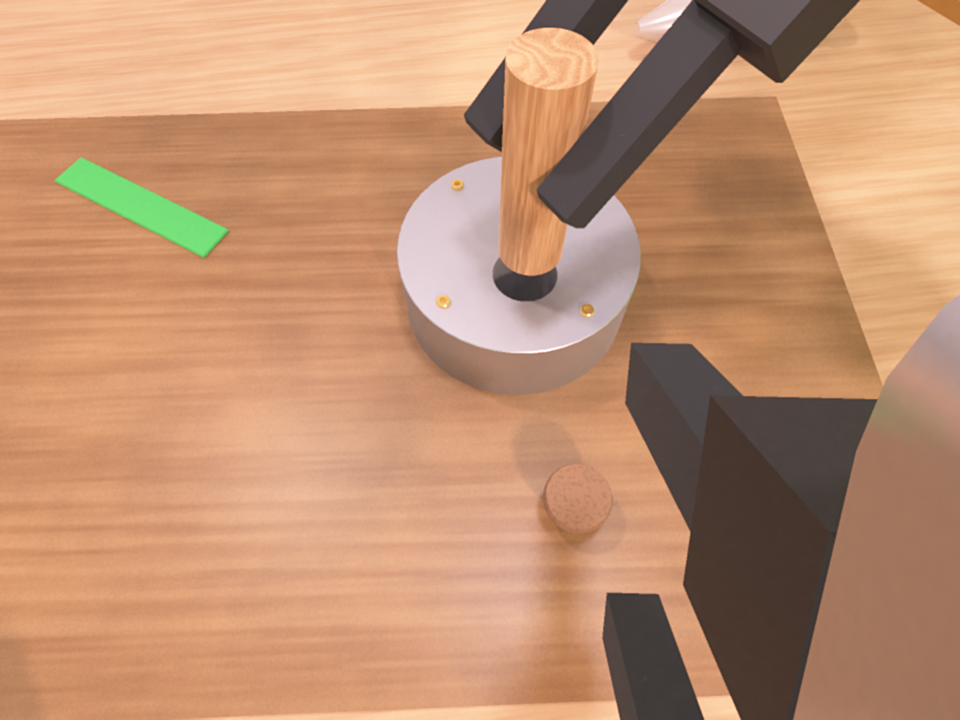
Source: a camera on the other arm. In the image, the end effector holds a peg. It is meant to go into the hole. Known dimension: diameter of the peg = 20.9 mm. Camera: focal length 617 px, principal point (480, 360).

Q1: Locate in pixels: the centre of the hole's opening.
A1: (524, 274)
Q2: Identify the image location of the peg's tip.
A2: (530, 249)
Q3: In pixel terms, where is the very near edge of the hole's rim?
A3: (521, 301)
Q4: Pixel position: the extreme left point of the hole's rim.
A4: (492, 270)
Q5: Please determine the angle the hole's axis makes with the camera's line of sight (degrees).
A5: 35
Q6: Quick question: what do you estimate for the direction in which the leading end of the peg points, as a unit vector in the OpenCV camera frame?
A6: [0.00, 0.46, 0.89]
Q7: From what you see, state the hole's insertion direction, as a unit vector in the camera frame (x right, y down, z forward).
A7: [0.00, 0.46, 0.89]
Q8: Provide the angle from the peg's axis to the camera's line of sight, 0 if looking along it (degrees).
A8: 38
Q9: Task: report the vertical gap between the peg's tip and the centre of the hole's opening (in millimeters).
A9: 13.0
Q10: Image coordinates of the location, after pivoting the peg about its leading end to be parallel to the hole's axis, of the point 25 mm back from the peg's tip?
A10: (536, 195)
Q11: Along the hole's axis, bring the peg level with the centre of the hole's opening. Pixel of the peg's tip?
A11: (527, 272)
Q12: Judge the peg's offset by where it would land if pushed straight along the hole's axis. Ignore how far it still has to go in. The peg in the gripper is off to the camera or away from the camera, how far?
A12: Away from the camera, 0.9 mm.
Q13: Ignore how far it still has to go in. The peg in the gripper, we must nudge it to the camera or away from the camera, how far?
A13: To the camera, 0.9 mm.
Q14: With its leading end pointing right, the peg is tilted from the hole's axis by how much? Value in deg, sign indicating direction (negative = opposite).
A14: 0
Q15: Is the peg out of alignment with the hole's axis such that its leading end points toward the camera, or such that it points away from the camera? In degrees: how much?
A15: 0°
